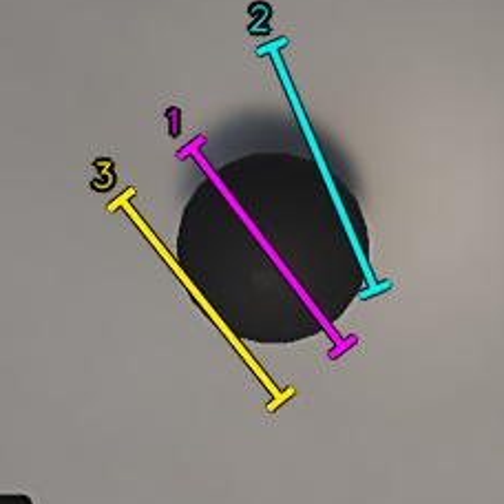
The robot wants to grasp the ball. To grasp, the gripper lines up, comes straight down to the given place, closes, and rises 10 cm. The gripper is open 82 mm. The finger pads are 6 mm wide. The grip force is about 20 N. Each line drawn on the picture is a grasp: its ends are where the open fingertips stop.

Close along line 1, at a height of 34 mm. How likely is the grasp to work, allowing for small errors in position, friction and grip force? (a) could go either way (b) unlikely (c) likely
c
